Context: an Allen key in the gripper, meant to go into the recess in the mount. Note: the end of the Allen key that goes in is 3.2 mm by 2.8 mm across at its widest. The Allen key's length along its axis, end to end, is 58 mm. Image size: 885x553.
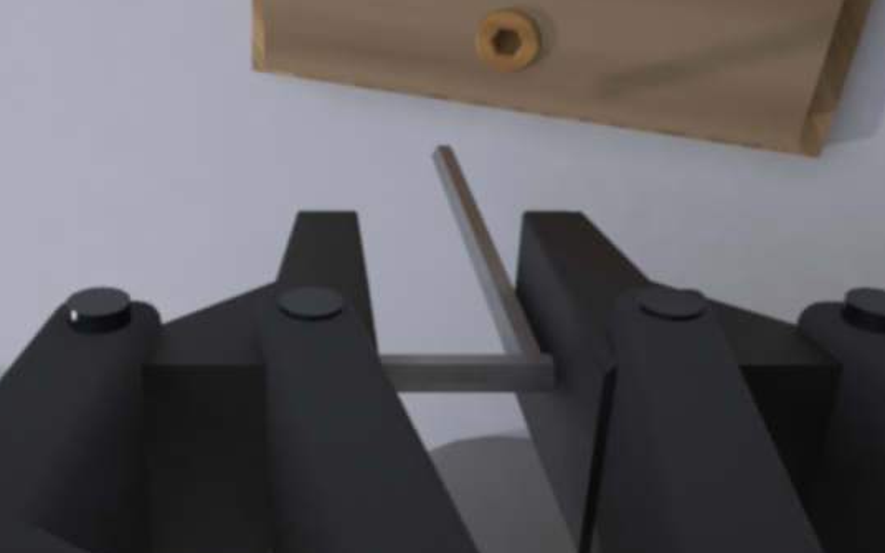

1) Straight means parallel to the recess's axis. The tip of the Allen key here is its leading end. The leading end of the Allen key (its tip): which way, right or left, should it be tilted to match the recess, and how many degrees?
Right, 15°

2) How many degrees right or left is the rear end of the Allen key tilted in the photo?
15° right.

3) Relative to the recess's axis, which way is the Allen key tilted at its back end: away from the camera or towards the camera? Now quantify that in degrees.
15° towards

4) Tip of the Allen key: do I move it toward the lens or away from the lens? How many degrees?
Toward the lens, 15°

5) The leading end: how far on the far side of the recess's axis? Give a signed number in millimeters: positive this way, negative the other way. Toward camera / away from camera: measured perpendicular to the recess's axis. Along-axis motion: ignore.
14.1

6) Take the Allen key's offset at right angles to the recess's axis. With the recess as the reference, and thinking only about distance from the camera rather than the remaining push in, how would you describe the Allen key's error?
Further from the camera than the target
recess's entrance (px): (507, 43)
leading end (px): (443, 155)
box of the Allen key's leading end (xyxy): [431, 145, 454, 165]
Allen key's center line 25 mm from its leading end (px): (473, 228)
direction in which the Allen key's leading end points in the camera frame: [-0.02, -0.42, 0.91]
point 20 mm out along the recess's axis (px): (481, 109)
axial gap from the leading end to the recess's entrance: 8.0 mm
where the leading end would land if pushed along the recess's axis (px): (454, 128)
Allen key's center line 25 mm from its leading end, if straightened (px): (399, 256)
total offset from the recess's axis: 14.2 mm
